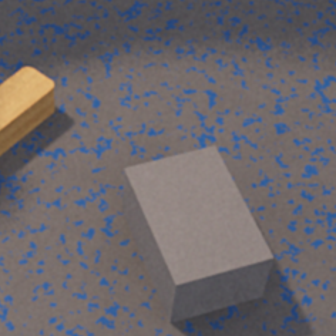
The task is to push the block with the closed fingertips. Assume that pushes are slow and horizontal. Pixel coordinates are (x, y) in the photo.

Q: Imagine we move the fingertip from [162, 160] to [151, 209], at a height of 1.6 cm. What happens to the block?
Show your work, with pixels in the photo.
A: In the photo, it goes mostly down.
The center of mass is at [193, 232].
The push's line passes left of the center of mass.
Pushing down, left of the center of mass, turns it counterclockwise.
Answer: It slides, and turns counterclockwise by about 15° (seen from above).
